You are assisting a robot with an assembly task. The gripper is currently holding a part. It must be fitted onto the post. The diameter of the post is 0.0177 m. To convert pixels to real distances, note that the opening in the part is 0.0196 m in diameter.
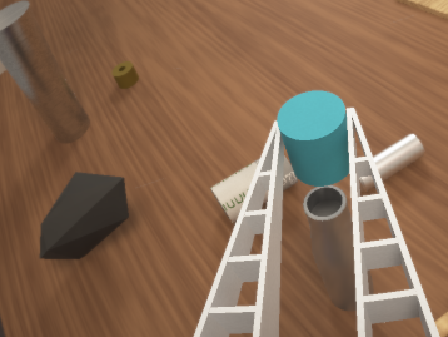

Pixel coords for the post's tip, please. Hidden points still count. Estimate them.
(324,201)
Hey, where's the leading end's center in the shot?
(323,161)
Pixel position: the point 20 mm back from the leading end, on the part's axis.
(313,123)
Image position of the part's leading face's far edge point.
(317,140)
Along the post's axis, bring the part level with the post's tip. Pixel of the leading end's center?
(334,200)
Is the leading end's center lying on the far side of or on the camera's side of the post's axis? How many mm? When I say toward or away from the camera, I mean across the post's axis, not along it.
Camera's side, 0.9 mm
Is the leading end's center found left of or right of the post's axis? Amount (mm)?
Right, 3.8 mm
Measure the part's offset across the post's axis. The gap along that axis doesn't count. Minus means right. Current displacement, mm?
-3.8 mm
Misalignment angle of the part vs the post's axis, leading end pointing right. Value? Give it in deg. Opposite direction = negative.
0.0
